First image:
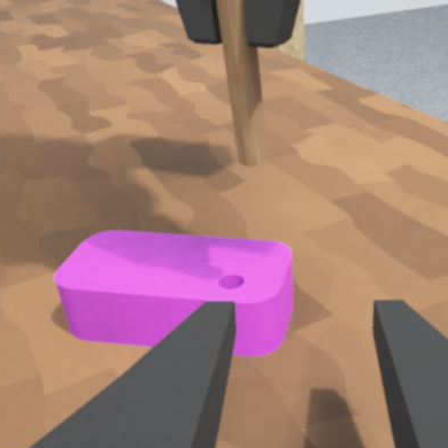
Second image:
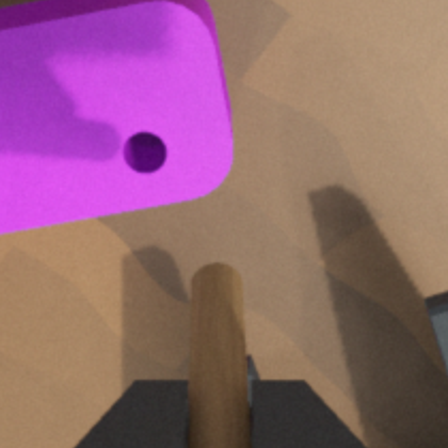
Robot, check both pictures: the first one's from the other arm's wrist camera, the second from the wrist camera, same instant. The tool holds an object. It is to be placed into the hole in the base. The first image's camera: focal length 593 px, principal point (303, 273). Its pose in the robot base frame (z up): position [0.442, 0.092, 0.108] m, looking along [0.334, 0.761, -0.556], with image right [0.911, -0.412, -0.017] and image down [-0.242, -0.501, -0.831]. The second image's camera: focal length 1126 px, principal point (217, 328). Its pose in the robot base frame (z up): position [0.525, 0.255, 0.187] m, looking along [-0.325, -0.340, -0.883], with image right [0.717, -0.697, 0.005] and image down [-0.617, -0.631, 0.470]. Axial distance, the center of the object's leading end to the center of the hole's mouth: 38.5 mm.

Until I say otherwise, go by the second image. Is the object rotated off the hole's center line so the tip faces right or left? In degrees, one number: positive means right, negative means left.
-0.9
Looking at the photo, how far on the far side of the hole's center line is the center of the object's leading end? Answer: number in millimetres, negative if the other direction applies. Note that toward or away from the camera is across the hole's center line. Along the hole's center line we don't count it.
+3
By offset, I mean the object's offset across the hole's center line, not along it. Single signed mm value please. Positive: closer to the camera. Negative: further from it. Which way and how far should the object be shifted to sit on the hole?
3
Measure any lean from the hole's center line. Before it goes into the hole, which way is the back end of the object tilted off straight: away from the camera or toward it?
The back end is tilted 6.7° away from the camera.
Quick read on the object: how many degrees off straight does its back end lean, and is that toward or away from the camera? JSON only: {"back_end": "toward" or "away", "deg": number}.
{"back_end": "away", "deg": 6.7}
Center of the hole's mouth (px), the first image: (231, 281)
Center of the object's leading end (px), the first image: (253, 158)
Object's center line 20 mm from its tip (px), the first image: (242, 70)
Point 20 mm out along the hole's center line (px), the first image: (224, 216)
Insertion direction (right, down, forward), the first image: [0.02, 0.83, 0.56]
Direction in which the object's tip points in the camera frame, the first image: [0.05, 0.76, 0.65]
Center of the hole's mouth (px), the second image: (145, 152)
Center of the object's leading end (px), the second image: (216, 285)
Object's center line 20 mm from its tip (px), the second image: (218, 379)
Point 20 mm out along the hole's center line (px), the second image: (137, 200)
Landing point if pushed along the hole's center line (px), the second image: (215, 179)
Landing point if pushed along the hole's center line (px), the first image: (262, 298)
